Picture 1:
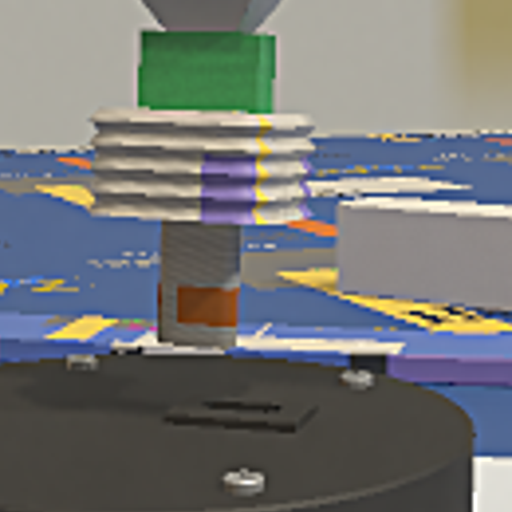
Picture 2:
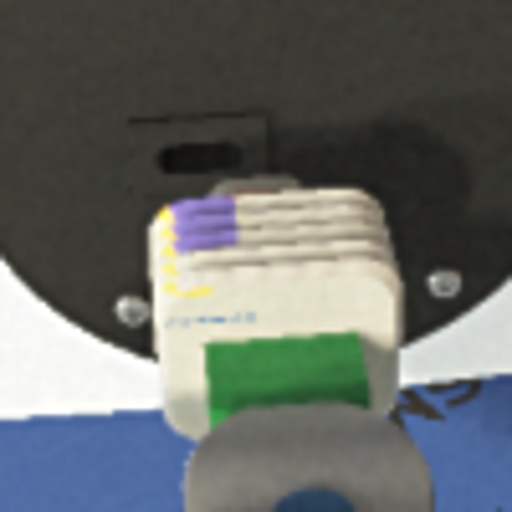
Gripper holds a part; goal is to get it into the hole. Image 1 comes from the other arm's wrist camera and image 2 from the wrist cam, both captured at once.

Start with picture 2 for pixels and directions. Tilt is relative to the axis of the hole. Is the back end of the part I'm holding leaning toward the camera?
No.
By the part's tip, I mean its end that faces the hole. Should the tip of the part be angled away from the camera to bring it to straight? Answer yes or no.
yes
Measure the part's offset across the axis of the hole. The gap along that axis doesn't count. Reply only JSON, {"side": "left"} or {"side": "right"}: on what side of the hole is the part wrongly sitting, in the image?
{"side": "right"}
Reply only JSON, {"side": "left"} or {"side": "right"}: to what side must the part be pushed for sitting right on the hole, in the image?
{"side": "left"}
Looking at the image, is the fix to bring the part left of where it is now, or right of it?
The fix is to bring it left.
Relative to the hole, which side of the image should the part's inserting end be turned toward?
Left
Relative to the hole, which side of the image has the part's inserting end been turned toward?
Right
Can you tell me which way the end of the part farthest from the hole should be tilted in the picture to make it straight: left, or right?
Right
